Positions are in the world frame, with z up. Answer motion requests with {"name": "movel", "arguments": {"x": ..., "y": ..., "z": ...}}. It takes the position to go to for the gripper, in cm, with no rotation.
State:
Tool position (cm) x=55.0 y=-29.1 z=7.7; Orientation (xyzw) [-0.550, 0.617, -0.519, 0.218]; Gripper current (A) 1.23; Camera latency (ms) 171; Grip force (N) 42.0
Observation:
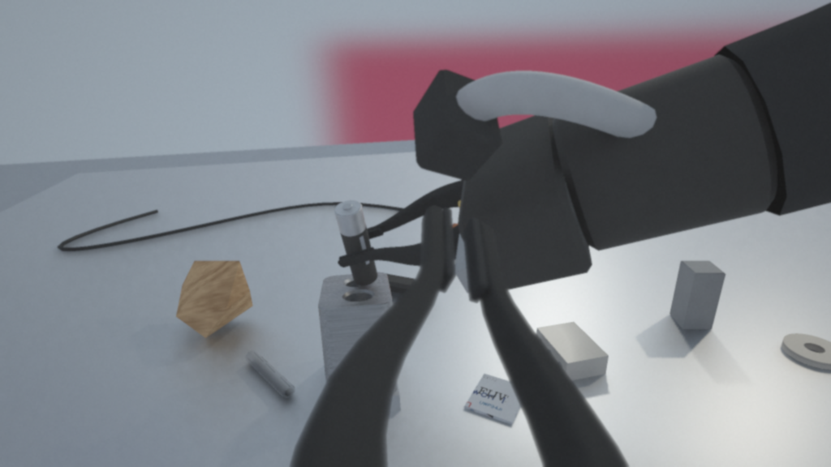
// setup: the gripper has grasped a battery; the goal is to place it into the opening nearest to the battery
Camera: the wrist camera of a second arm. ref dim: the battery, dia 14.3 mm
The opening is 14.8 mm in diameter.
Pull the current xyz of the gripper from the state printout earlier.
x=55.0 y=-29.1 z=7.7
